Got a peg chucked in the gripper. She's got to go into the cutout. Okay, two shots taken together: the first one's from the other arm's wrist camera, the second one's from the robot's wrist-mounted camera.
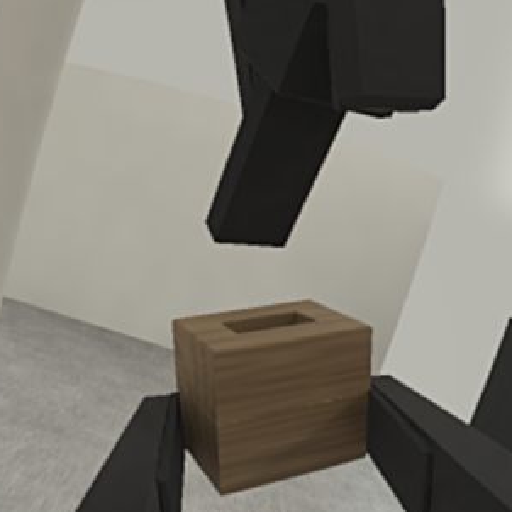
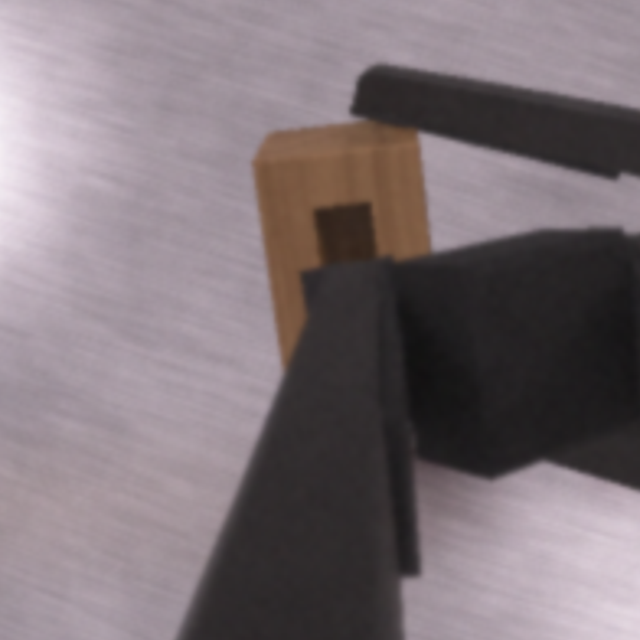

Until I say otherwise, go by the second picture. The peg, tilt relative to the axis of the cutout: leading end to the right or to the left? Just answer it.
left

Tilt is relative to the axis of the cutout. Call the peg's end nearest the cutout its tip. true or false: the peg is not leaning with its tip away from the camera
false

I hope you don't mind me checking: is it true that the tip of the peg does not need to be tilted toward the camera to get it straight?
No

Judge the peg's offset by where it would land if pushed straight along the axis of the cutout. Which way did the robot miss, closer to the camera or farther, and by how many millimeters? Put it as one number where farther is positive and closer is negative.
+3.1 mm
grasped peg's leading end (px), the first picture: (244, 236)
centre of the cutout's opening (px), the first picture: (269, 321)
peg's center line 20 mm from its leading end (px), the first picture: (289, 127)
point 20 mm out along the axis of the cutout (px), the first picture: (265, 198)
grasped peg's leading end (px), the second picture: (328, 321)
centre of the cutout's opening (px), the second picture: (349, 262)
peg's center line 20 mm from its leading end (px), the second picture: (429, 334)
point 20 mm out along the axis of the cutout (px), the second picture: (346, 312)
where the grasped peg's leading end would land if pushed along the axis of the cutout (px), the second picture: (331, 285)
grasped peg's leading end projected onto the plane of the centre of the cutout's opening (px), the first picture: (247, 320)
